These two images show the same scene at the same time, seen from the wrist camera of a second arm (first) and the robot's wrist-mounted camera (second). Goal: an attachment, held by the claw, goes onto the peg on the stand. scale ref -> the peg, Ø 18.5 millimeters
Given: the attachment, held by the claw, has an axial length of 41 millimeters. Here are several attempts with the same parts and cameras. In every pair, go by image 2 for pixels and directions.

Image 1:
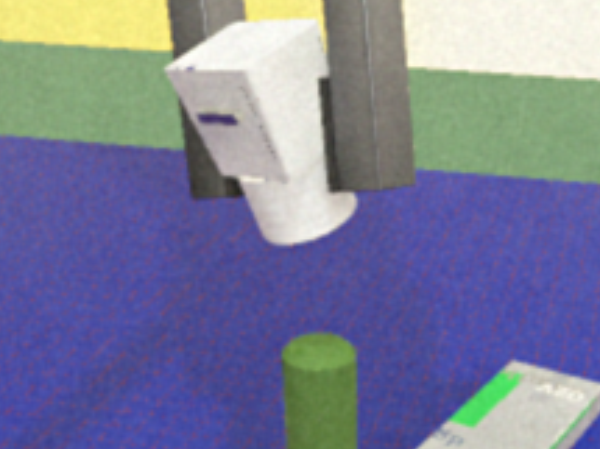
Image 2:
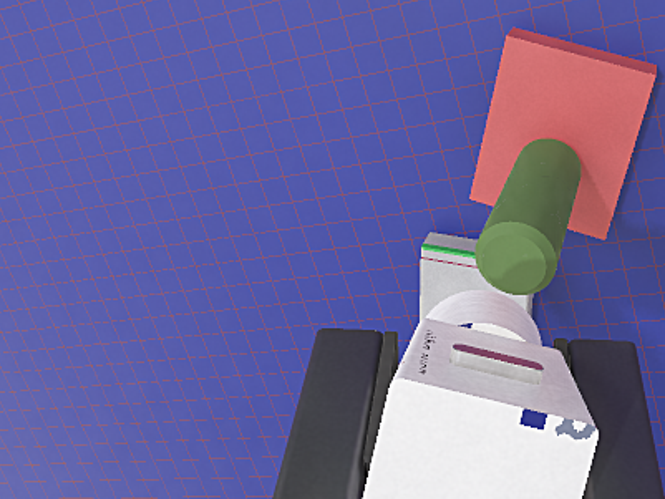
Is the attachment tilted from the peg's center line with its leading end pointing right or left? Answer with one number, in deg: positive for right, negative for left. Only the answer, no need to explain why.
-7.6
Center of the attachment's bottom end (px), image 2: [478, 351]
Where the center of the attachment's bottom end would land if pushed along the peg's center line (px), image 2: [514, 256]

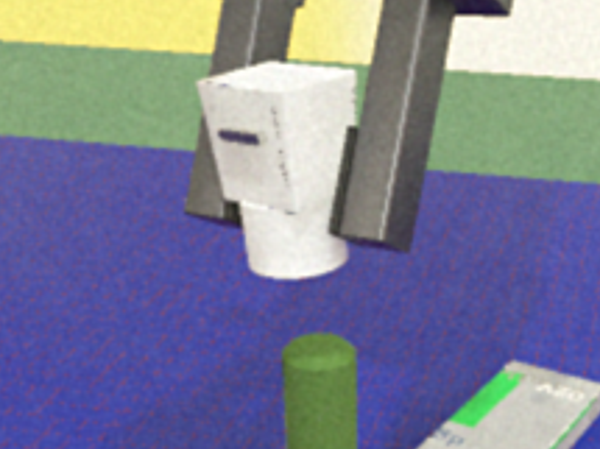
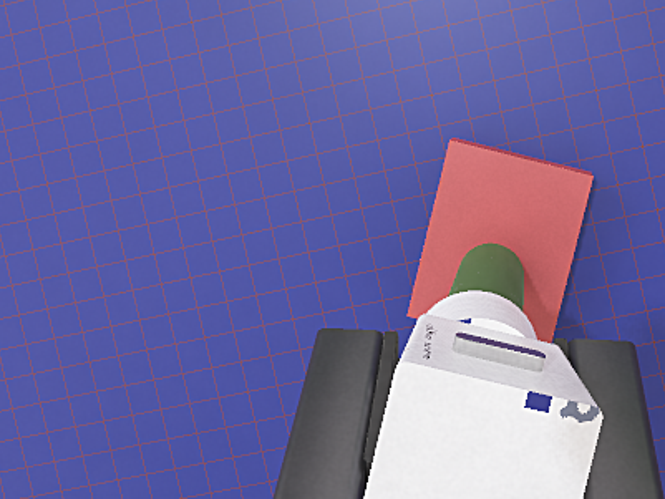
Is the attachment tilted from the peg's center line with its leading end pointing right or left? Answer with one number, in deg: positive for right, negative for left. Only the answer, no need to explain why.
-4.9
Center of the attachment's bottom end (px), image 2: [475, 353]
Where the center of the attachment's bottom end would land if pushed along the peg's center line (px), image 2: [483, 311]

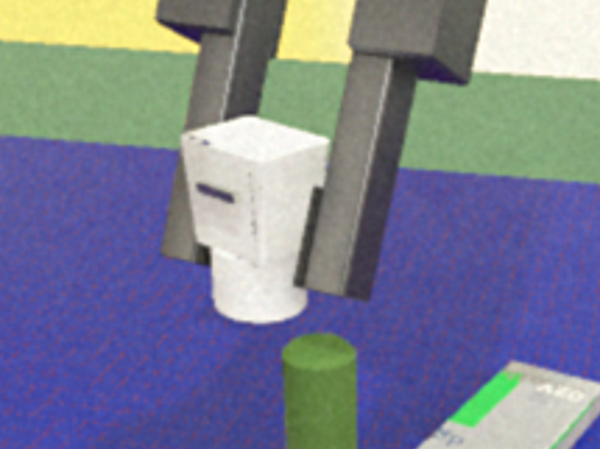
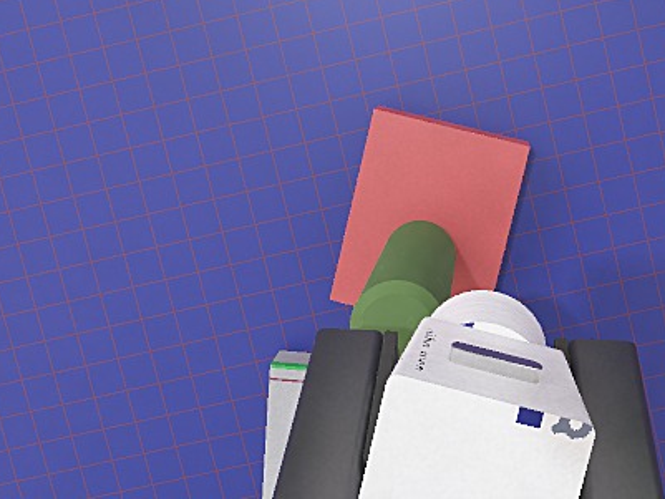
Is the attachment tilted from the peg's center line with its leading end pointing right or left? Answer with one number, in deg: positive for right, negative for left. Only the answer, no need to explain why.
1.7
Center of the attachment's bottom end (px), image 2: [483, 351]
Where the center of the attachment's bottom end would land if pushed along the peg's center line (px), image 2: [483, 334]

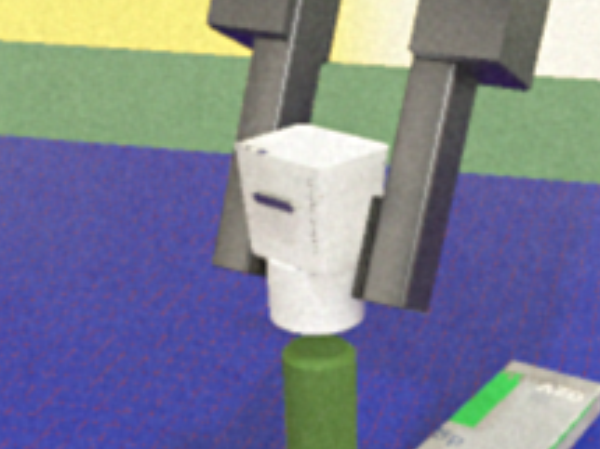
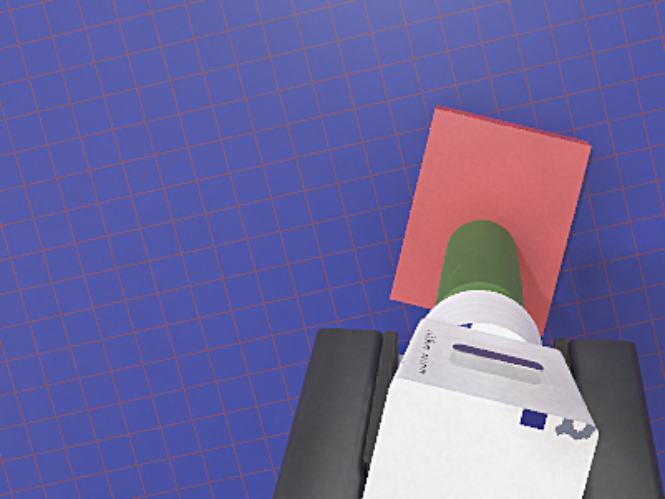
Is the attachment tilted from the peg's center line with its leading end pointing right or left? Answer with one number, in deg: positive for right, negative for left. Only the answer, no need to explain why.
0.0
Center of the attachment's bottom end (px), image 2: [478, 351]
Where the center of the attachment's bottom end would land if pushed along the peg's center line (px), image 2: [479, 332]

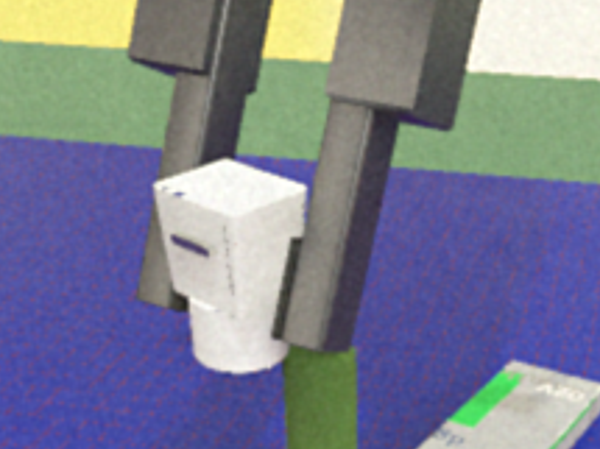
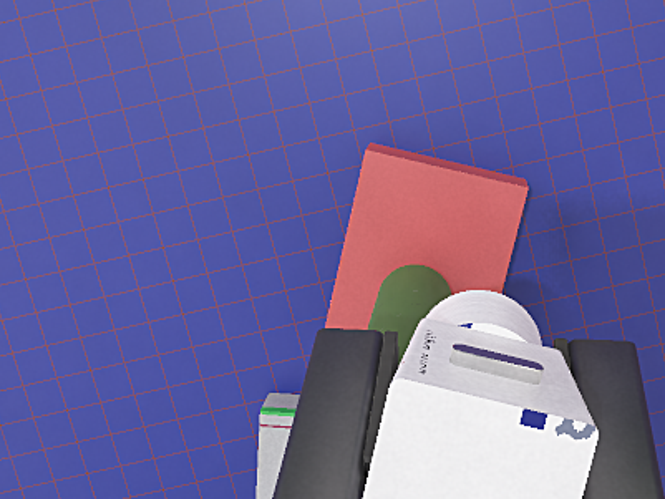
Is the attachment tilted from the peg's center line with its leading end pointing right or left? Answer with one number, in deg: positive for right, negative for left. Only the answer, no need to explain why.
1.8
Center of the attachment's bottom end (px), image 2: [478, 351]
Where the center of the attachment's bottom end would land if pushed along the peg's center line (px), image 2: [478, 349]
